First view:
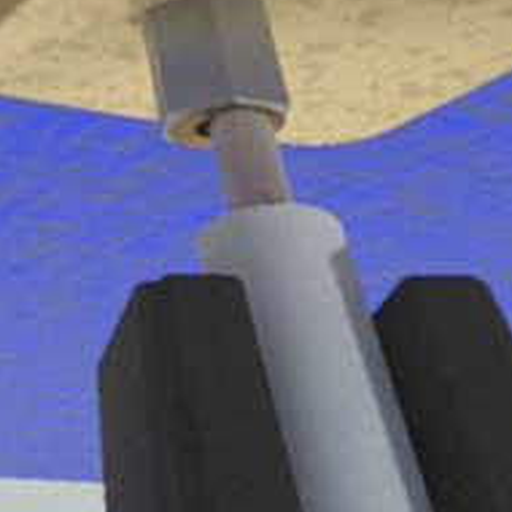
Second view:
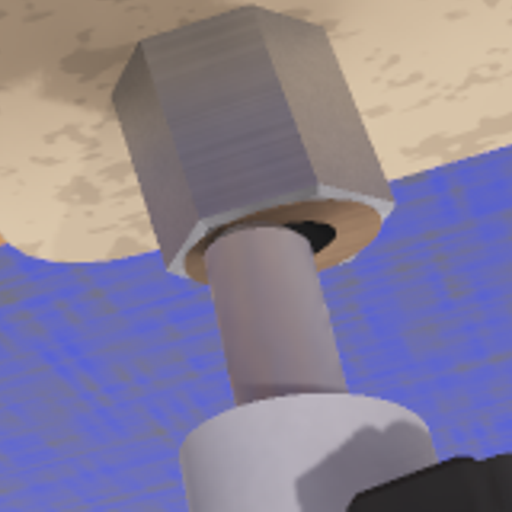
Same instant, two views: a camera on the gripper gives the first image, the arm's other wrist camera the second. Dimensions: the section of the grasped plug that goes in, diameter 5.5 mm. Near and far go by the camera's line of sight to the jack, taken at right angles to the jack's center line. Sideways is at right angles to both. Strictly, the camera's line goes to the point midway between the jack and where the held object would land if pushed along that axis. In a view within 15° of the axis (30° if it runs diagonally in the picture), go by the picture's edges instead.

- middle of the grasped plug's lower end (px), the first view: (237, 118)
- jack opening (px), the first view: (225, 127)
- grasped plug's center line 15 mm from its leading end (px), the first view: (281, 287)
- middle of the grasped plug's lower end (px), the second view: (253, 239)
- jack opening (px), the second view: (282, 244)
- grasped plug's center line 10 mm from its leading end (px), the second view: (298, 428)
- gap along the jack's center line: 0.5 mm
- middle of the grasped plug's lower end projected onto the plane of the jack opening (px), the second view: (250, 231)
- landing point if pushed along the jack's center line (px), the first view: (236, 113)

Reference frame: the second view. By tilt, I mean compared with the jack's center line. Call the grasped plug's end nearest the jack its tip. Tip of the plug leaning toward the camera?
No

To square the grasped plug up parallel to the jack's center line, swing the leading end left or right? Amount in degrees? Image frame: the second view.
6° left

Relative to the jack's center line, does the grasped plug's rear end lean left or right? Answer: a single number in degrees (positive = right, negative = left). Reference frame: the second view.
-6

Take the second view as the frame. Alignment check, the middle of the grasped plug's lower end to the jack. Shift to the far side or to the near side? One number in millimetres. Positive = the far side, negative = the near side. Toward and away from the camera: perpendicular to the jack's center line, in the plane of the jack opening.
2.9

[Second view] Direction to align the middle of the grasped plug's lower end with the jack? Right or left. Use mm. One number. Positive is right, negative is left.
1.3

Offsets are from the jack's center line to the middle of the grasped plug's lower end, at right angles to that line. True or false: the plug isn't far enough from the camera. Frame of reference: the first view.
True

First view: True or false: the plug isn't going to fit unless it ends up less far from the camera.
False
